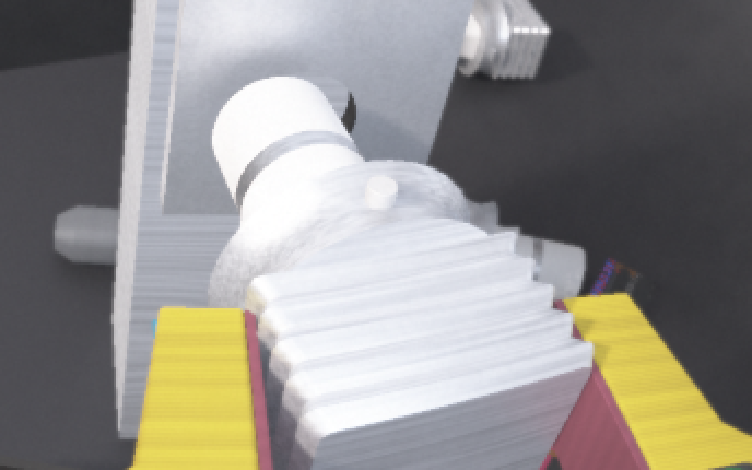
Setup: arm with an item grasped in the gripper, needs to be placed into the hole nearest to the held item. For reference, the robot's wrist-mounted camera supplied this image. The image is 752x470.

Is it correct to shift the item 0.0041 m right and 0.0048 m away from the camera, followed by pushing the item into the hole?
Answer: No. Tilt the item's back end 7° left, pivoting on its tip. Then make that move, and push it straight in.

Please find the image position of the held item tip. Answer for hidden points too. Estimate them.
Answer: [270, 126]

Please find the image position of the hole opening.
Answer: [298, 122]

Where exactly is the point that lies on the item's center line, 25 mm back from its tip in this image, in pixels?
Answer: [328, 240]

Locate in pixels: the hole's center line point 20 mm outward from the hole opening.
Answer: [326, 211]

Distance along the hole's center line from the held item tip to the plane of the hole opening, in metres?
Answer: 0.0048 m

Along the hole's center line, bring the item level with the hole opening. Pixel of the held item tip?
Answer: [265, 107]
